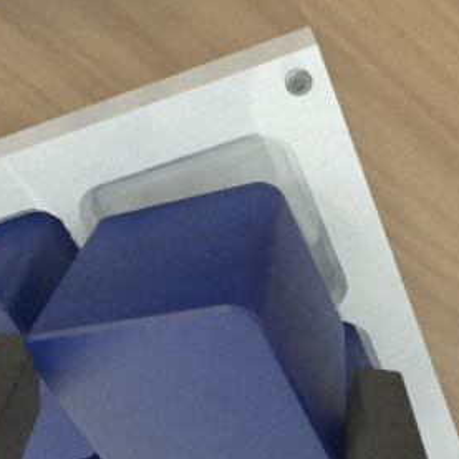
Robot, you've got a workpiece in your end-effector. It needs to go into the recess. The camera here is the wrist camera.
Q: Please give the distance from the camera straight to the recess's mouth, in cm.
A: 11.5 cm
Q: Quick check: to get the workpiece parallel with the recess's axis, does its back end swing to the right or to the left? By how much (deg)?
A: right, 9.2 degrees
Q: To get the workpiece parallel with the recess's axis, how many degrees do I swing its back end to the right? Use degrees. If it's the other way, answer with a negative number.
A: +9.2
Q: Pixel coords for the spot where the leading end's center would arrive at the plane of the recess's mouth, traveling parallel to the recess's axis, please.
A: (220, 260)
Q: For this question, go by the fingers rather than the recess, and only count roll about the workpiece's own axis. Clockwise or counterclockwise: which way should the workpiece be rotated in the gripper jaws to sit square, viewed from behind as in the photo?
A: Clockwise
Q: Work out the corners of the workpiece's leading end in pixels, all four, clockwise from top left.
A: (93, 220), (274, 178), (346, 335), (176, 356)
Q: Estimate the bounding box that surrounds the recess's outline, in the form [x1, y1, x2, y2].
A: [79, 134, 344, 349]
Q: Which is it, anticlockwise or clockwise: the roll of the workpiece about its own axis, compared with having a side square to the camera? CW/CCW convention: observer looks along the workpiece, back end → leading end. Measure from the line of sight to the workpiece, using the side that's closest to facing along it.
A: anticlockwise
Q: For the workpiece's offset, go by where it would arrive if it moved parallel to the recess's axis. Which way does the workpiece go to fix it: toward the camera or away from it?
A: Toward the camera, 2.3 mm.
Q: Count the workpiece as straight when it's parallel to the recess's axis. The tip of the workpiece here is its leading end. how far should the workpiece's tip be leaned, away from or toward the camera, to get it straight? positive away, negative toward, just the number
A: +4.8°
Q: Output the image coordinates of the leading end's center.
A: (219, 277)
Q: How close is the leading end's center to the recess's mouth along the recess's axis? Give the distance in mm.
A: 4.9 mm
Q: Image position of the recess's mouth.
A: (215, 251)
